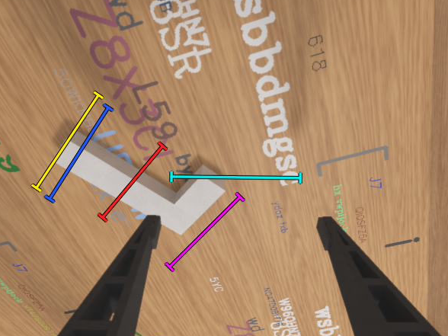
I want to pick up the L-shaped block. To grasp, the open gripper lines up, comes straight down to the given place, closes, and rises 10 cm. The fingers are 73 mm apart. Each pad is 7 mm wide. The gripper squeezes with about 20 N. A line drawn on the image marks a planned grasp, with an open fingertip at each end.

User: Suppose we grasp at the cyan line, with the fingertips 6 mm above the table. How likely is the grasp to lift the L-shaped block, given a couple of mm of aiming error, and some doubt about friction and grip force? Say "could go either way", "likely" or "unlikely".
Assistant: unlikely
